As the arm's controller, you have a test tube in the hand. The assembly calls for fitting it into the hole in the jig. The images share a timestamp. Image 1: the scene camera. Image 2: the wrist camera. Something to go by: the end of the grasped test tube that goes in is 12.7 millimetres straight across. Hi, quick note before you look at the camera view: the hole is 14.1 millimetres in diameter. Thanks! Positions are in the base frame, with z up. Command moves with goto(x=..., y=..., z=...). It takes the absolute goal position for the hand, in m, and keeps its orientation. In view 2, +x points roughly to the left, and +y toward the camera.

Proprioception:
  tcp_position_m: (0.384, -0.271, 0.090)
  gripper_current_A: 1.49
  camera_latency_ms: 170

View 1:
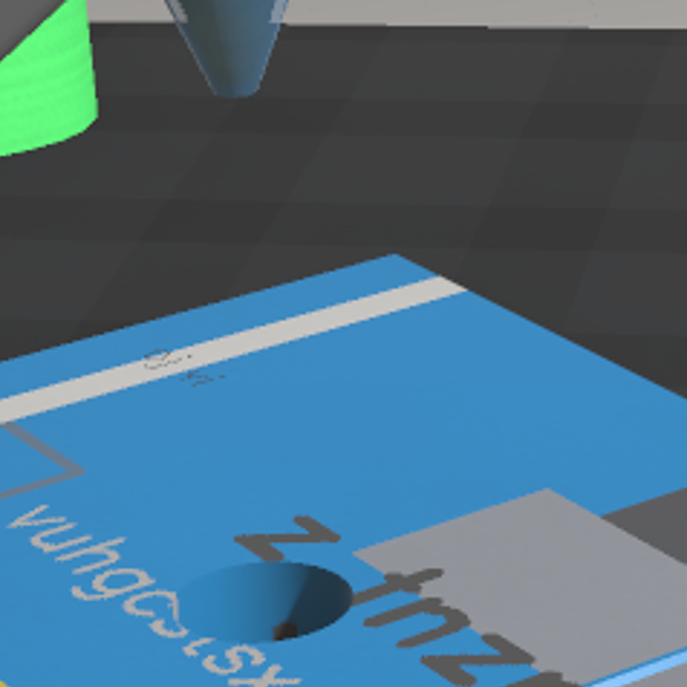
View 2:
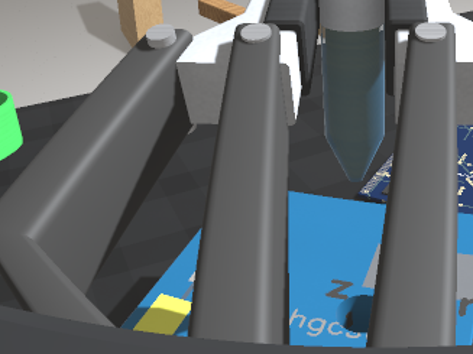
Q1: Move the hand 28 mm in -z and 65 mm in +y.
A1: goto(x=0.384, y=-0.206, z=0.062)
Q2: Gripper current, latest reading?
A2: 1.49 A
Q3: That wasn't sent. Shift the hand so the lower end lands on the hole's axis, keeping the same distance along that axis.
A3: goto(x=0.383, y=-0.268, z=0.090)
